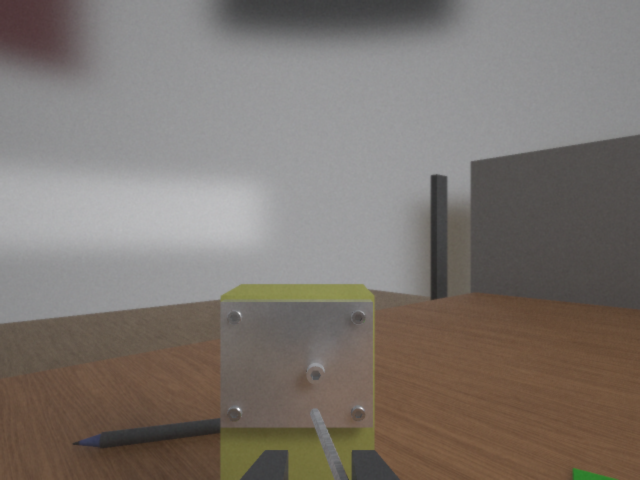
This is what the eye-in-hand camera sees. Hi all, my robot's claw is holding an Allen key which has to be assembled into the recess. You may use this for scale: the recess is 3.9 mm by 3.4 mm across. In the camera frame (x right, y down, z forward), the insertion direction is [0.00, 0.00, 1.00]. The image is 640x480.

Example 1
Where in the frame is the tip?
[314, 412]
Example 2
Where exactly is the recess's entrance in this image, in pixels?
[315, 375]
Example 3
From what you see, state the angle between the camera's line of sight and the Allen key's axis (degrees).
27°
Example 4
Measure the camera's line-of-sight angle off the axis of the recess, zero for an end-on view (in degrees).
19°
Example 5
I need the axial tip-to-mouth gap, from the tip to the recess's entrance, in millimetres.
21.8 mm
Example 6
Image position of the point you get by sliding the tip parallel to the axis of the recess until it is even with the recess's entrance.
[315, 386]
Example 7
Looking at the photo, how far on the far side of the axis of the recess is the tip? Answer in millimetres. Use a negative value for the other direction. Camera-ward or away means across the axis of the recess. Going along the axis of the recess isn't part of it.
3.9
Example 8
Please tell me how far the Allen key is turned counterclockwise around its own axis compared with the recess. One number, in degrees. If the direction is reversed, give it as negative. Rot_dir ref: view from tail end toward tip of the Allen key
0
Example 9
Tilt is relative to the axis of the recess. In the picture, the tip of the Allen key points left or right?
left
